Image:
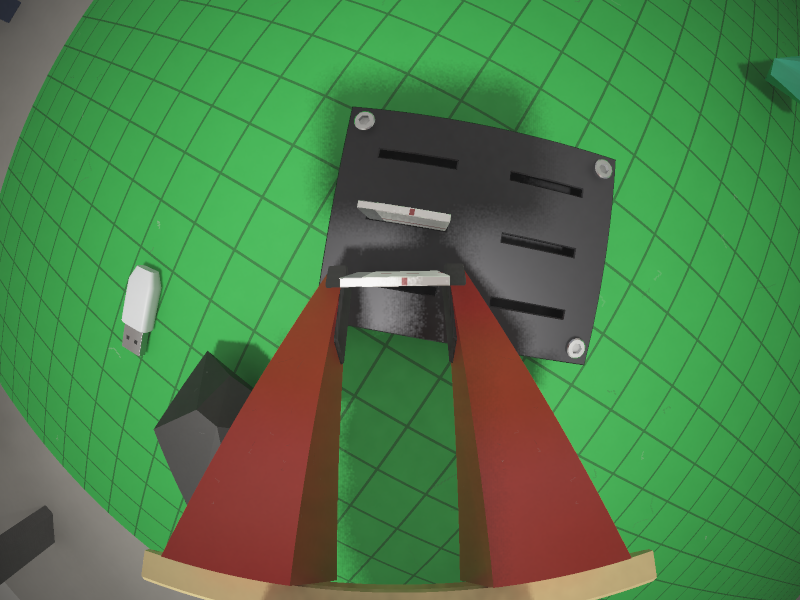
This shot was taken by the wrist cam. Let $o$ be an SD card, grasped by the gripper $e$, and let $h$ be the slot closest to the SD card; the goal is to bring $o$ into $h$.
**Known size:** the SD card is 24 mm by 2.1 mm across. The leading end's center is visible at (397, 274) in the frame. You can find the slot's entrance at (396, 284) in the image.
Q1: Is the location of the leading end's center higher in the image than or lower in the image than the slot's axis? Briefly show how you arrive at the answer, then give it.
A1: Leading end at (397, 274), slot at (396, 284)
Gap along the axis ≈ 0.8 mm
Pushed straight in, it lands at (397, 274)
Its miss has a component of 10.1 px up in the image
Scale that way ≈ 3.28 px/mm
Offset = 10.1 / 3.28 = 3.1 mm
=> Higher
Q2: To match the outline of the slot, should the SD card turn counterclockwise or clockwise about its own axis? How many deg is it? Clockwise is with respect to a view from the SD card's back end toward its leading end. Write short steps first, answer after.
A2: Across its leading end, its midline runs from (358, 275) to (437, 274)
Matched to the slot, that would run from (358, 268) to (436, 281)
So it's rolled about 11° counterclockwise
=> Clockwise, 11 degrees
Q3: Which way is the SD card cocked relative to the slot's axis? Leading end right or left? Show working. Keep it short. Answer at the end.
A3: Leading end at (397, 274)
30 mm back along its center line: (394, 280)
If it were straight, that would be at (387, 277)
The difference has a component of 6.8 px right
At about 4.5 px/mm, that's 6.8 / 4.5 = 1.5 mm
Its back end leans asin(1.5 / 30) = 3° that way, so its leading end points left
=> Left
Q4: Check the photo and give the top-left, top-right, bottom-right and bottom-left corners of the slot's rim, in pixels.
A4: (357, 273), (436, 287), (434, 295), (356, 282)
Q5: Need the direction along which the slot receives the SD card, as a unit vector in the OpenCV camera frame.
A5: [0.06, -0.09, 0.99]
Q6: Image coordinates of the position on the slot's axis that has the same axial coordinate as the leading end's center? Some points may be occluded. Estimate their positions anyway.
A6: (395, 284)
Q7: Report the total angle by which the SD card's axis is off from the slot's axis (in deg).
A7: 3 degrees
